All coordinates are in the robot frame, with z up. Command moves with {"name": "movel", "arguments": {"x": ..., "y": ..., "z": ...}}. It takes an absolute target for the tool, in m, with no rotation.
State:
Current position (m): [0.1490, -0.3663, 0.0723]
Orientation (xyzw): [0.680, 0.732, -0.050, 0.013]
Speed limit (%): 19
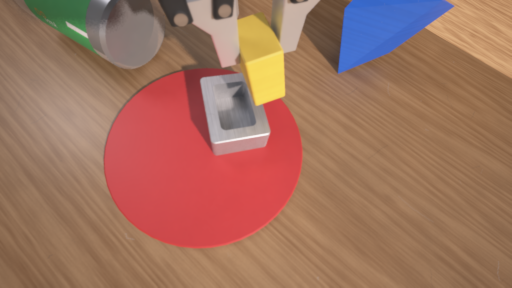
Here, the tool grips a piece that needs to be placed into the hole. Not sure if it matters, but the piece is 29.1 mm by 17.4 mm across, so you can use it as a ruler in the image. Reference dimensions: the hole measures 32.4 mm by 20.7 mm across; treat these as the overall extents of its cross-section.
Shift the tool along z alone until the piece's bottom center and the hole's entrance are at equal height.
{"name": "movel", "arguments": {"x": 0.1490, "y": -0.3663, "z": 0.0600}}
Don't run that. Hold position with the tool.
{"name": "movel", "arguments": {"x": 0.1490, "y": -0.3663, "z": 0.0723}}
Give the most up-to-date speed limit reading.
19%
